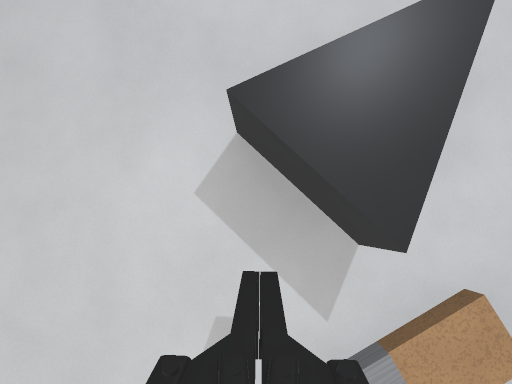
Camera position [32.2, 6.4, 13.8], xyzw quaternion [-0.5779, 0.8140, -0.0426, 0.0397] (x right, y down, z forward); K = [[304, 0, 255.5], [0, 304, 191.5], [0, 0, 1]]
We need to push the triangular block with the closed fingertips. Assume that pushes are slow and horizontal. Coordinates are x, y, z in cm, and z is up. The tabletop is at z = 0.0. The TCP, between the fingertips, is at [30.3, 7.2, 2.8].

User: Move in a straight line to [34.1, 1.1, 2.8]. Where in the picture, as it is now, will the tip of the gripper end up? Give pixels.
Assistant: [379, 130]

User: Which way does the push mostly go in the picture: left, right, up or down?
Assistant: up

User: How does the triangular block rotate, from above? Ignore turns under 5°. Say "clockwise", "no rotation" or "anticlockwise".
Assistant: anticlockwise
